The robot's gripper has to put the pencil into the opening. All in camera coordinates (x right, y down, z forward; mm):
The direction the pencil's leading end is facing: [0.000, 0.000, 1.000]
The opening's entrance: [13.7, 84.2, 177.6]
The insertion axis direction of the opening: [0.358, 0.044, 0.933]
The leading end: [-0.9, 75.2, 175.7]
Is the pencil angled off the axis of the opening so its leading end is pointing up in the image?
Yes

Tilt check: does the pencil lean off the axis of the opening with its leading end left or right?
Left

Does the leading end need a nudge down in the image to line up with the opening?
Yes

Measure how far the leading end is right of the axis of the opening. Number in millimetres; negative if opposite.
-12.8
